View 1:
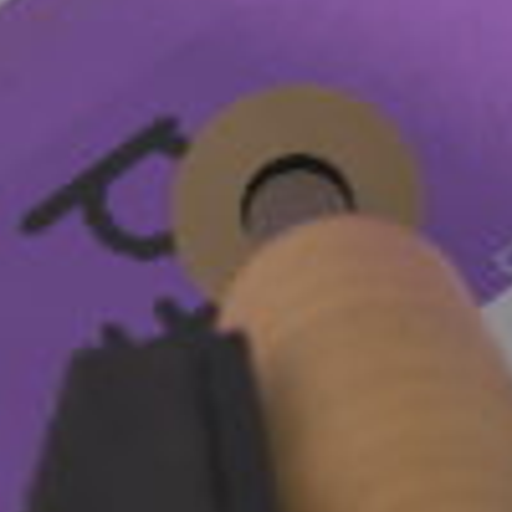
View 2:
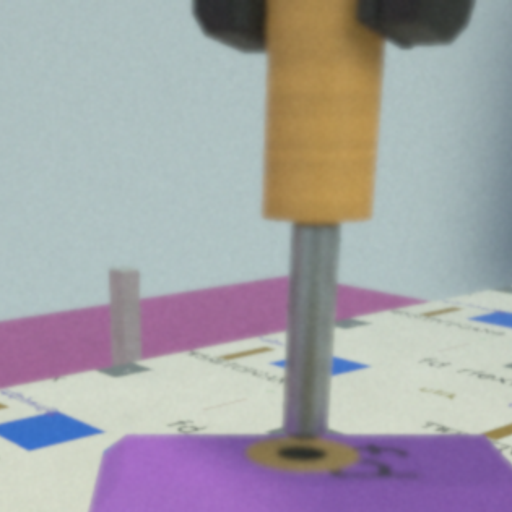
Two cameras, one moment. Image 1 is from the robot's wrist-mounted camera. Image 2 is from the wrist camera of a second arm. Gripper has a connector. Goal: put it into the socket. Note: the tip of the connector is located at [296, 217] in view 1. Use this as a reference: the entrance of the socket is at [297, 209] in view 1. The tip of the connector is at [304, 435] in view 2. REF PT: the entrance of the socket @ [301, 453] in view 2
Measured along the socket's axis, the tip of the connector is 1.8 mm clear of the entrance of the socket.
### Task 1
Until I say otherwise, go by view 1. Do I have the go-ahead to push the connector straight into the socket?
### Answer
Yes. It's lined up and straight, so slide it straight in.
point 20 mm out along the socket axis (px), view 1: [353, 346]
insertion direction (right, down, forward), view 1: [0.01, -0.27, 0.96]
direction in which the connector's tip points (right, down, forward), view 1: [0.01, -0.27, 0.96]
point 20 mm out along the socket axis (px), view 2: [314, 214]
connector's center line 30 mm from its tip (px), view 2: [325, 46]
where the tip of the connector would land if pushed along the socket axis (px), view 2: [303, 454]
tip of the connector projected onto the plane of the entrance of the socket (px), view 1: [292, 207]
